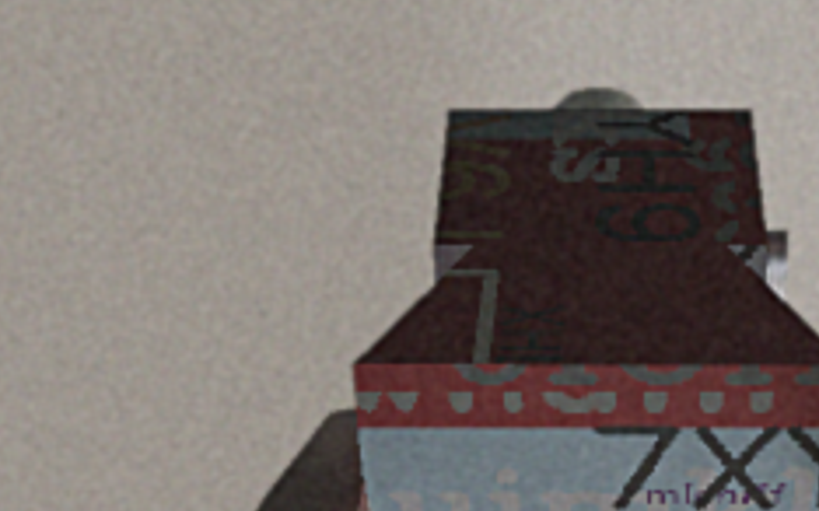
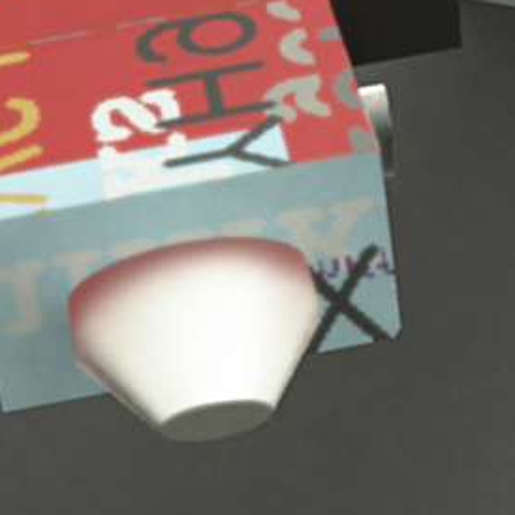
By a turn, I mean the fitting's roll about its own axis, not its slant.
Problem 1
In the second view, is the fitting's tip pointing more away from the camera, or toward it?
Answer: toward
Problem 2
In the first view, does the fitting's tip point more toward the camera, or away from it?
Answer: away
